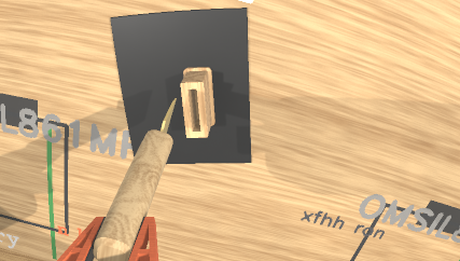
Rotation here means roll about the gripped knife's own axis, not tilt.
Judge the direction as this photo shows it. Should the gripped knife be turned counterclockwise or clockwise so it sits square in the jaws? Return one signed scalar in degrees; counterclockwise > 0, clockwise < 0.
21

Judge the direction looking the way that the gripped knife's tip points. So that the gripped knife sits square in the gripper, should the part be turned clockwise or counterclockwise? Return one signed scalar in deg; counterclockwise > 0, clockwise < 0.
21

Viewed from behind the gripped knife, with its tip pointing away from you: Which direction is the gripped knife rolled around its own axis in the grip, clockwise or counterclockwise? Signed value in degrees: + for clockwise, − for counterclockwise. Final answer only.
21

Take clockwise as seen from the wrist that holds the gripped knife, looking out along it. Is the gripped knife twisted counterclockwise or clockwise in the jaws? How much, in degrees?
21° clockwise

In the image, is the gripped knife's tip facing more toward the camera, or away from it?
away
